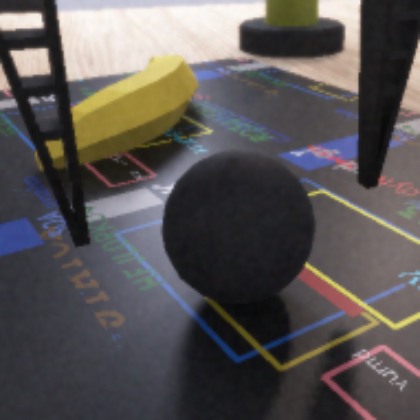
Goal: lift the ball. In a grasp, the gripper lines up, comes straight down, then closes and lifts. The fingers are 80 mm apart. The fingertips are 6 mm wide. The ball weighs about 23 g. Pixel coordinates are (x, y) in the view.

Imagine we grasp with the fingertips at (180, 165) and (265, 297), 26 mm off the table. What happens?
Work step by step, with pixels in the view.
Way in: clear.
The fingers overlap it by 16 mm from their tips.
Width at the pads: 38 mm
Once gripped, the pads press on it about 20° from head-on.
Weight: about 23 g
Center of mass: (239, 226), 7 mm horizontally from the middle of where it's gripped
The pads can hold that.
Answer: It's held firmly, and lifts cleanly.
